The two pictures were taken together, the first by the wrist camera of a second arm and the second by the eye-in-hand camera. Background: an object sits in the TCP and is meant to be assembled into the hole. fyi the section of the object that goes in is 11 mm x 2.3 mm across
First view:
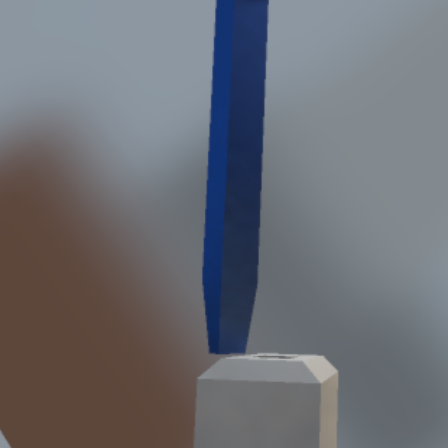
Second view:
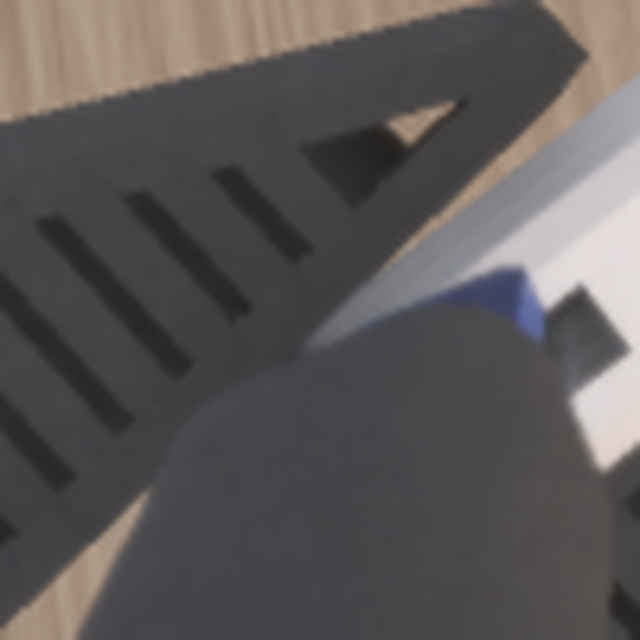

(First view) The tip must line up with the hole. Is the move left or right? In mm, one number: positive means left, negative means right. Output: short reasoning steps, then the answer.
Tip at (227, 353), hole at (276, 356)
Gap along the axis ≈ 0.1 mm
Pushed straight in, it lands at (227, 355)
Its miss has a component of 48.5 px left
Scale that way ≈ 8.97 px/mm
Offset = 48.5 / 8.97 = 5.4 mm
Answer: -5.4

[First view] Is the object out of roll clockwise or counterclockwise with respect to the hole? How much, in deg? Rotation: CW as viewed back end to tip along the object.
14 degrees clockwise
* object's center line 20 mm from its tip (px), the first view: (235, 177)
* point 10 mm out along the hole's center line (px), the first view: (279, 266)
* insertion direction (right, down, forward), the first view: [-0.03, 0.98, -0.20]
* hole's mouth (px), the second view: (505, 394)
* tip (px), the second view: (437, 305)
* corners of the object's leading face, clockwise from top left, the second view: (362, 325), (504, 264), (513, 285), (371, 346)
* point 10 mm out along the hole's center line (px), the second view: (499, 435)
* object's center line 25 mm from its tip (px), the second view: (413, 401)
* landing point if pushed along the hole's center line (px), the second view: (438, 304)
